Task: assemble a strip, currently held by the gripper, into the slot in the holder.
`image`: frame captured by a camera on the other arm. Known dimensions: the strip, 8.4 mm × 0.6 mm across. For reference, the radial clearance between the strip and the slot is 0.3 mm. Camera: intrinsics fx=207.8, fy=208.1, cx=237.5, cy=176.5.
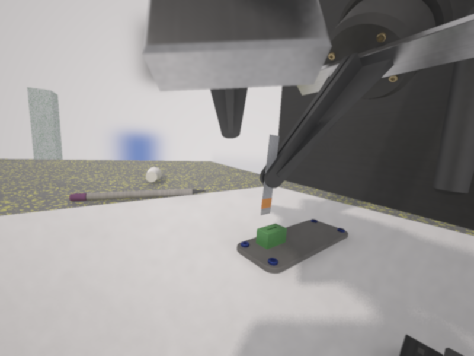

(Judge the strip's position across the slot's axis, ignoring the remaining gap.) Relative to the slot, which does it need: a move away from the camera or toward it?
away

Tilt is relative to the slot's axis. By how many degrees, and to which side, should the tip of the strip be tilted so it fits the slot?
2° to the right

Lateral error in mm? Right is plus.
-4.8 mm

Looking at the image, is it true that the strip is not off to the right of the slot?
Yes
